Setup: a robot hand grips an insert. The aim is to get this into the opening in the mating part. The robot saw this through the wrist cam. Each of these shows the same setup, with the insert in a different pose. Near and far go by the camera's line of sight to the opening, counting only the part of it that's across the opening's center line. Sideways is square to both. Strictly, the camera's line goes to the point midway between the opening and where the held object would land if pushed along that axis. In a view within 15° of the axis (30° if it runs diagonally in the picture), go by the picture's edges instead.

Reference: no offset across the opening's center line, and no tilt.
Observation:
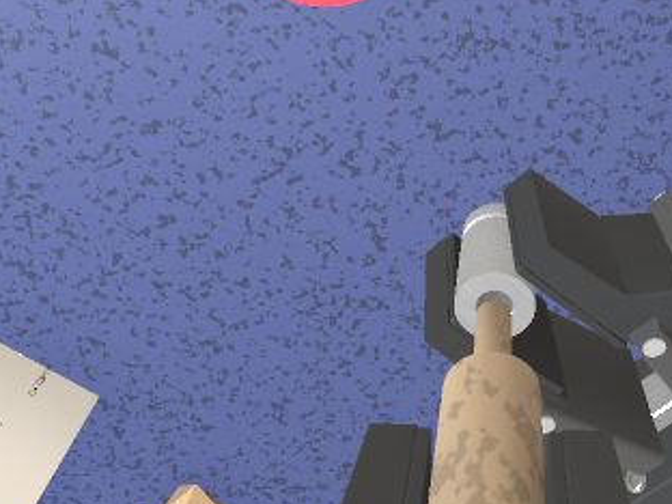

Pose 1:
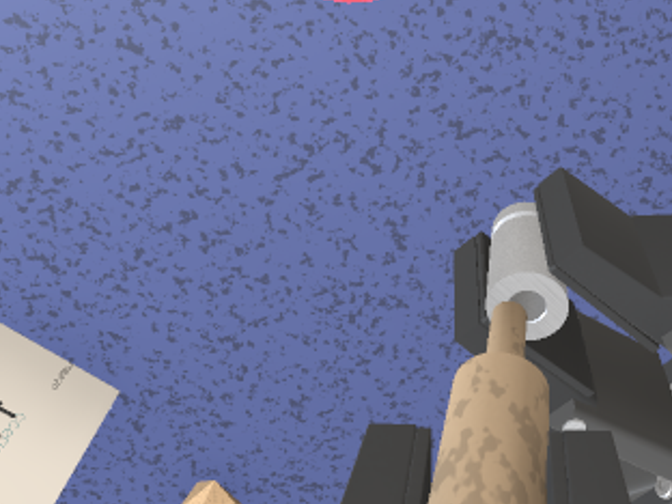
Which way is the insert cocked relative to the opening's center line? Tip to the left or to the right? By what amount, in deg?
Right, 4 degrees
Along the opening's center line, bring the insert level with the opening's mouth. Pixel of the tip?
(509, 313)

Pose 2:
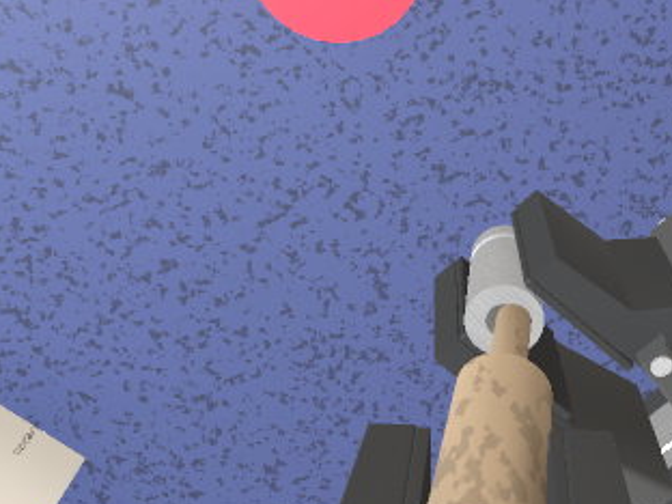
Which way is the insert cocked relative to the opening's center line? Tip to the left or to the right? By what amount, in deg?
Right, 6 degrees
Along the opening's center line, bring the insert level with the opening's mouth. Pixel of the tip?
(514, 307)

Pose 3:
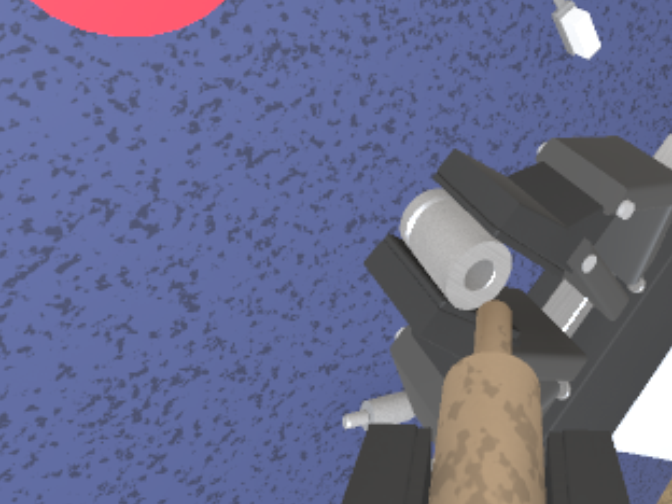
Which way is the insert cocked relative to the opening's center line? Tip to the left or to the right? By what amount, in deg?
Right, 27 degrees
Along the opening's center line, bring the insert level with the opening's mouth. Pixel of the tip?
(465, 279)

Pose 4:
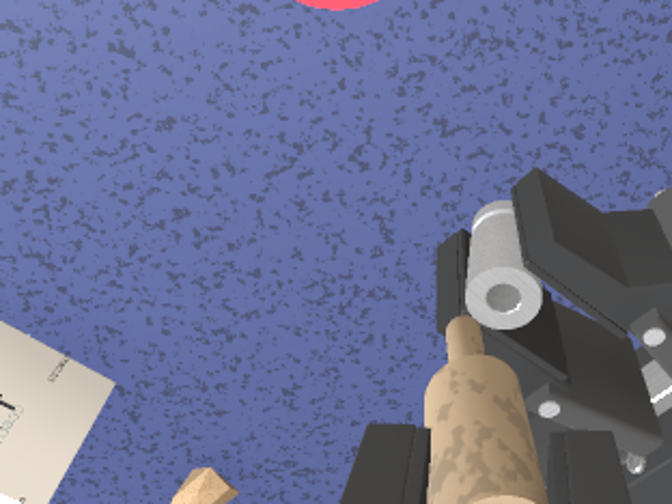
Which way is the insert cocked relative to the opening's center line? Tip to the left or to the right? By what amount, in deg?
Left, 9 degrees
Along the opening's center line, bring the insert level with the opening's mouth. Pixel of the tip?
(466, 298)

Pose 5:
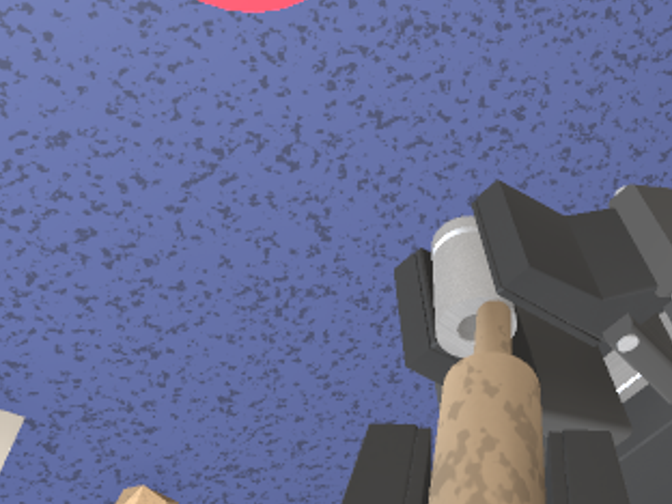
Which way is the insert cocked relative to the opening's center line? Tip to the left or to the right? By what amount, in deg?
Right, 8 degrees
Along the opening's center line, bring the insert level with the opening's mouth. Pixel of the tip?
(493, 310)

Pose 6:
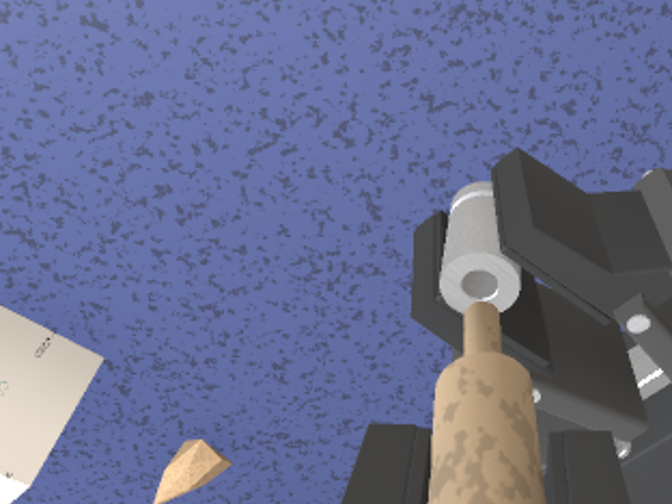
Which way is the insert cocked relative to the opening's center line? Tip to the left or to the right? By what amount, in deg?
Left, 4 degrees
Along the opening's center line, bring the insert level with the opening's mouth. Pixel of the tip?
(482, 298)

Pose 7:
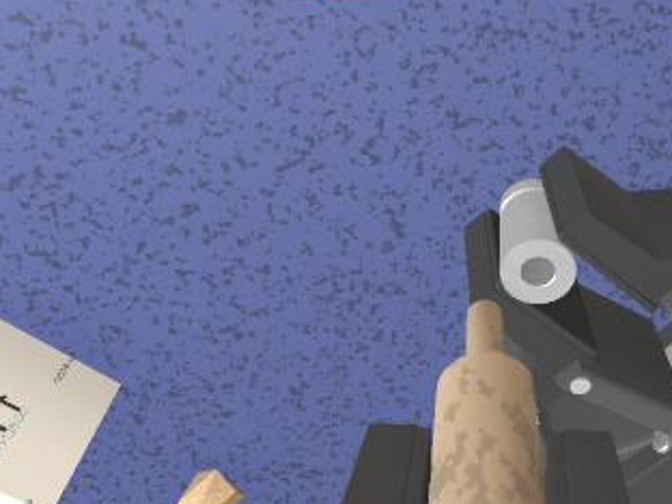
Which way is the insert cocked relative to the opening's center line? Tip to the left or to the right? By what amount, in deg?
Left, 2 degrees
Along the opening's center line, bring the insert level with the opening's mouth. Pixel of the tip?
(485, 276)
